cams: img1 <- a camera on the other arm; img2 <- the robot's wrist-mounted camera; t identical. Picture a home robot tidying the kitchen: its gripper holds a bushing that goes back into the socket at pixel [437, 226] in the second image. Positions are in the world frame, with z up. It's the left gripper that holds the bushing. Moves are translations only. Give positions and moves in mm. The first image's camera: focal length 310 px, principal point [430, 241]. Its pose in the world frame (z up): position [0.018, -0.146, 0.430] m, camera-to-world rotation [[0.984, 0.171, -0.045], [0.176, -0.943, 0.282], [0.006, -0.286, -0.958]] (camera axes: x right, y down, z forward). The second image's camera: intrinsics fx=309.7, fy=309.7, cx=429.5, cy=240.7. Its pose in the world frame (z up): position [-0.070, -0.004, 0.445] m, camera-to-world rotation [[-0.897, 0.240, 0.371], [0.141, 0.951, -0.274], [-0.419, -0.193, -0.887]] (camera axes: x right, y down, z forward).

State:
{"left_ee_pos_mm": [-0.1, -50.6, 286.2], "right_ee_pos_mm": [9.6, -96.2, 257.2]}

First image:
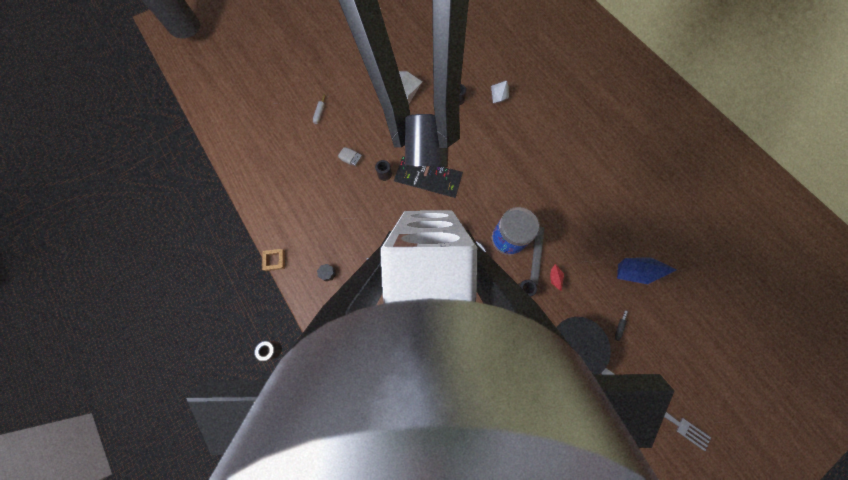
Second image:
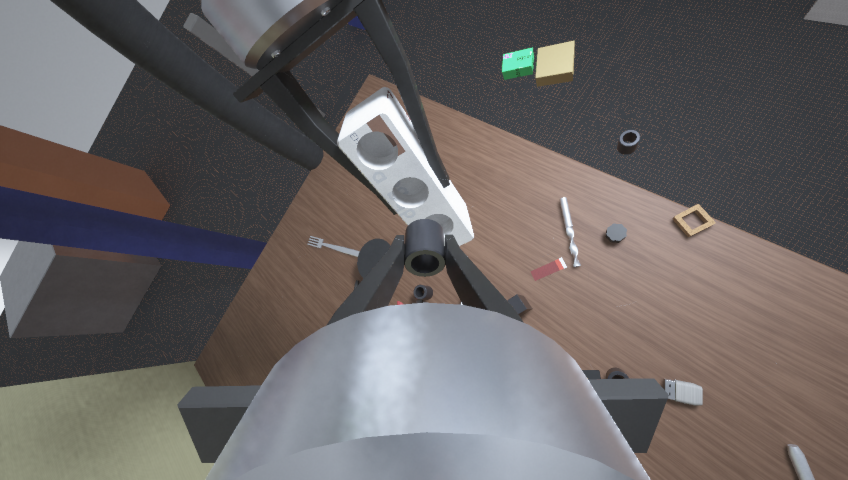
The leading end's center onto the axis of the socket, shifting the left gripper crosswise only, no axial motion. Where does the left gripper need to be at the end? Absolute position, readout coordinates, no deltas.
[-0.7, -39.2, 265.6]
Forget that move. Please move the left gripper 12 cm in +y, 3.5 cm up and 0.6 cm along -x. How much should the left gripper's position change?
[-6.0, 120.0, 35.0]
